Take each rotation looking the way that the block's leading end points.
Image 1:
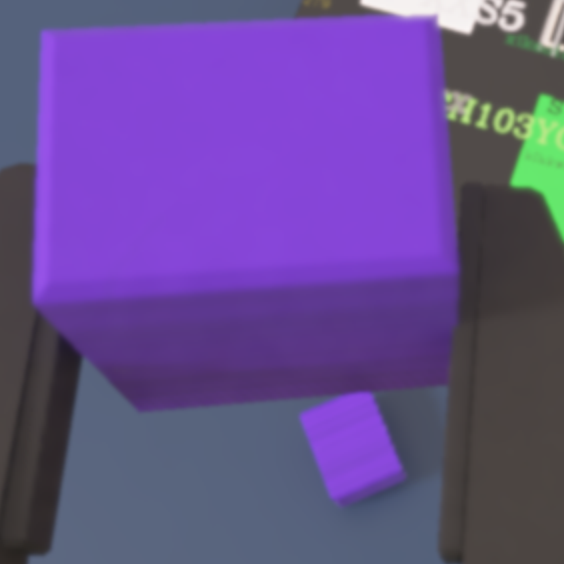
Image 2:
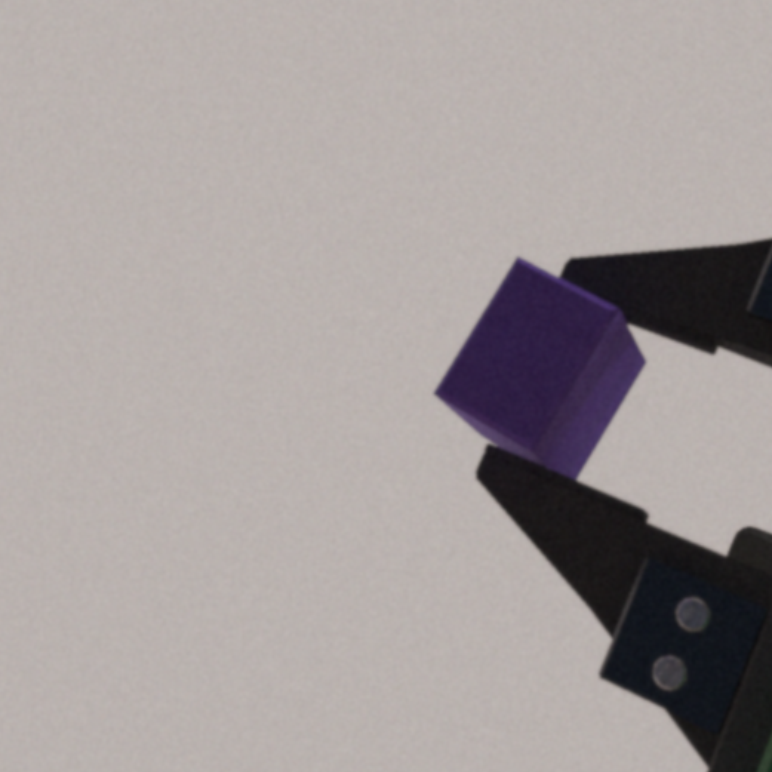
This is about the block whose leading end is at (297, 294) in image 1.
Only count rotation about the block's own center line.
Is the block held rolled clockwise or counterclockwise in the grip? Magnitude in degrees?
counterclockwise, 8 degrees
